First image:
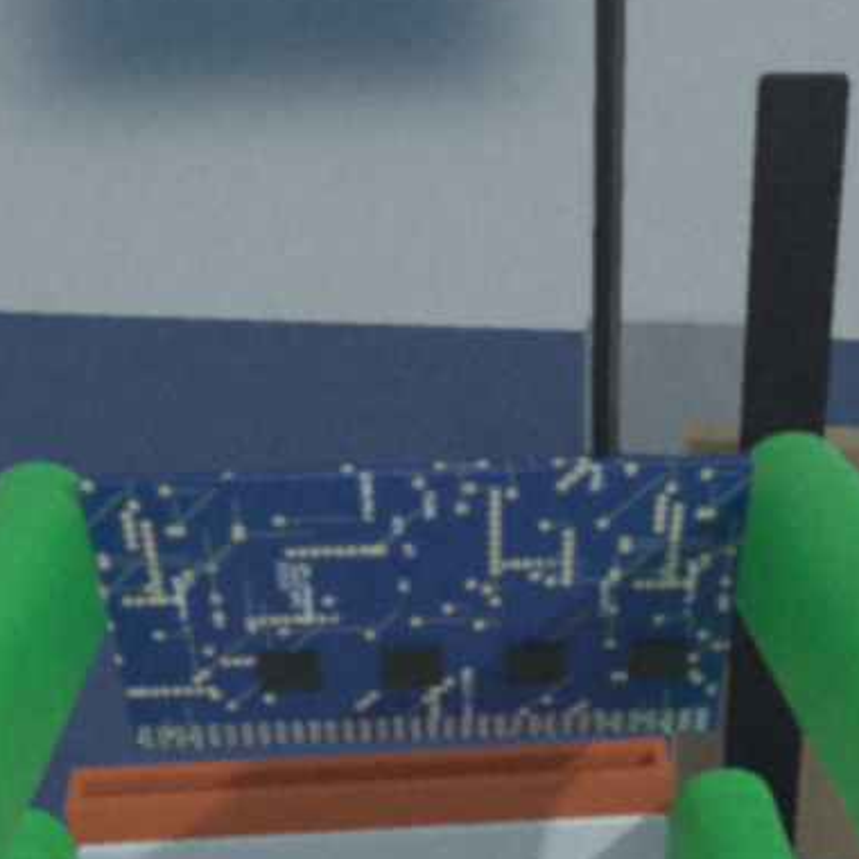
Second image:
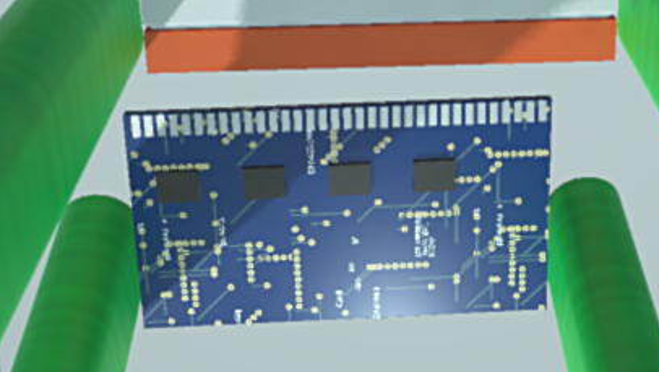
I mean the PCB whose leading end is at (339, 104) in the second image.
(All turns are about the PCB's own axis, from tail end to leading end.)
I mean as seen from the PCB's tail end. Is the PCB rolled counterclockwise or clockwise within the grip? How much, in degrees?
clockwise, 1°
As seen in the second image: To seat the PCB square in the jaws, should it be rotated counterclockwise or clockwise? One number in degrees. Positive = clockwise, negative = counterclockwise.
1
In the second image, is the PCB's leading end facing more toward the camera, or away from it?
toward
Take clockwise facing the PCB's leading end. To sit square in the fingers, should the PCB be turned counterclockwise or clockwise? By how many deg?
clockwise, 1°
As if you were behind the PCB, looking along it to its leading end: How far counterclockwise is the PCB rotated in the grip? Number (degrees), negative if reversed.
-1
